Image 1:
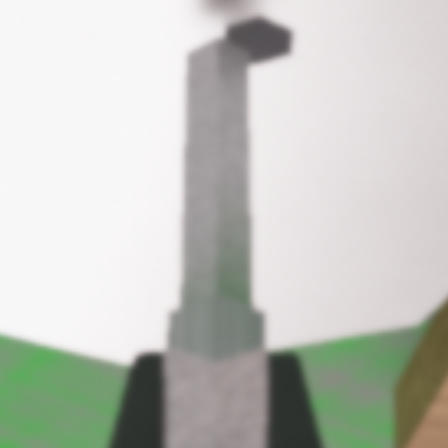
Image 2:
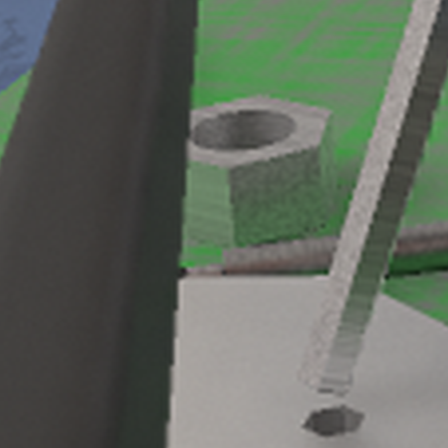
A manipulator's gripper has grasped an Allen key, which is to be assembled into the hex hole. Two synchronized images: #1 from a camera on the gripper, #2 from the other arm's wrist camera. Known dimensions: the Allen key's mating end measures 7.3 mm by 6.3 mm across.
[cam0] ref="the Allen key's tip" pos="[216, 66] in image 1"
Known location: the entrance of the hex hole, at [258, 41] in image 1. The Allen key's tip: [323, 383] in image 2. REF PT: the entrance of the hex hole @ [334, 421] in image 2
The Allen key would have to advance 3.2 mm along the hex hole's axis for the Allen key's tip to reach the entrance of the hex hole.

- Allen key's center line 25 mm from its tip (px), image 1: [216, 209]
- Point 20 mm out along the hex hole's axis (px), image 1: [257, 210]
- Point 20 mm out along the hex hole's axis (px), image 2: [320, 273]
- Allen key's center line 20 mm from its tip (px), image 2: [369, 236]
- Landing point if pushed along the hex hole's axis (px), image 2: [325, 406]
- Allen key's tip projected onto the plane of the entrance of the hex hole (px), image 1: [217, 40]
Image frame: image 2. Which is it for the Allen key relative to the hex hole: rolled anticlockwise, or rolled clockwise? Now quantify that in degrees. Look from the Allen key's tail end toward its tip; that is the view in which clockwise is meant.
3 degrees anticlockwise
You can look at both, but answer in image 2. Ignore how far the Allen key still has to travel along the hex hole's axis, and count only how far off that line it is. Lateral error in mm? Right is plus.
-1 mm
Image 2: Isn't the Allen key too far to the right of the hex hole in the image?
No
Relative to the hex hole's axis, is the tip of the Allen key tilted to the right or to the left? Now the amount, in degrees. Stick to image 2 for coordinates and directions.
21 degrees left
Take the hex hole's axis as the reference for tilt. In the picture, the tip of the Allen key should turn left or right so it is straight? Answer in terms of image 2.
right
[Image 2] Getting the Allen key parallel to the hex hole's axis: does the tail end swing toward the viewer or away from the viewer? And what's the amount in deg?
5 degrees toward
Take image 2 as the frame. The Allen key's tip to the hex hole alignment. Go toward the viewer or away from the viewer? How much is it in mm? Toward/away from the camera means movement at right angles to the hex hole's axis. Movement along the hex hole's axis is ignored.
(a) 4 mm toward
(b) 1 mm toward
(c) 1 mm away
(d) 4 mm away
a
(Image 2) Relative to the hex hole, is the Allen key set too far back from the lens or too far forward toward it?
Too far back from the lens, 4 mm.
